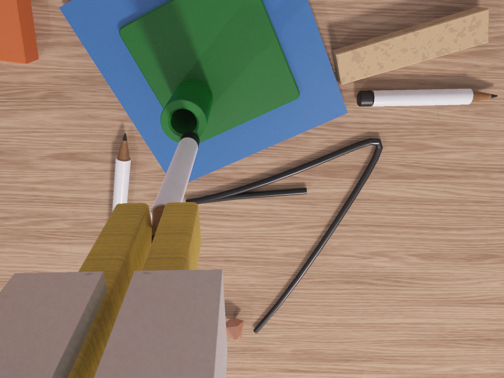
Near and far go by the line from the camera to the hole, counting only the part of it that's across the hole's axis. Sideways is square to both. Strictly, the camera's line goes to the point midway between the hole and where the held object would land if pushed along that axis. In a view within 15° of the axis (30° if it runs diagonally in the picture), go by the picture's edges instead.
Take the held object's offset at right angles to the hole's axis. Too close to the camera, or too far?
Too far.
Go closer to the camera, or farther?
Closer.
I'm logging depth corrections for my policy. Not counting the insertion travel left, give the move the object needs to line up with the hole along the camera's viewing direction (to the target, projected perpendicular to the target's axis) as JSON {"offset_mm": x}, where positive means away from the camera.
{"offset_mm": -7.6}
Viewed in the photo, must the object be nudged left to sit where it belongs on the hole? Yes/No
Yes
